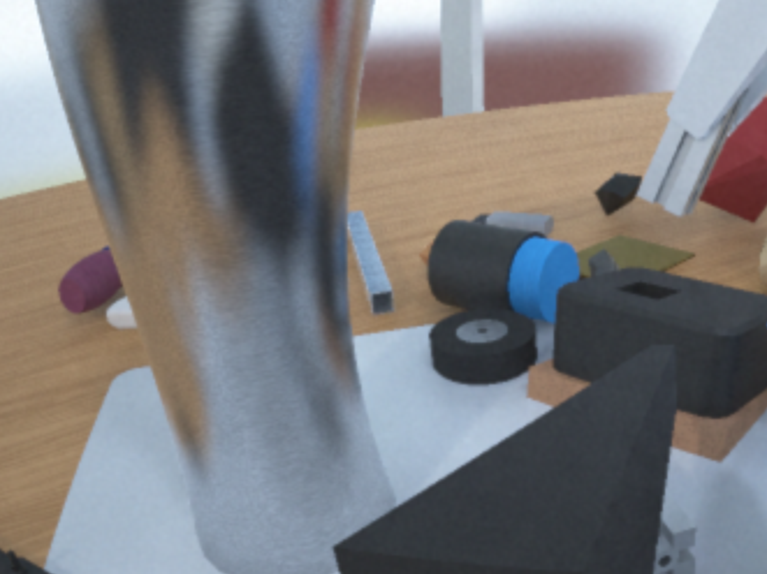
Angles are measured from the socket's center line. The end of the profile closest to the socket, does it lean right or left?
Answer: It leans left.
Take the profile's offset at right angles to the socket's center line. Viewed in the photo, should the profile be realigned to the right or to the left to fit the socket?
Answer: Left
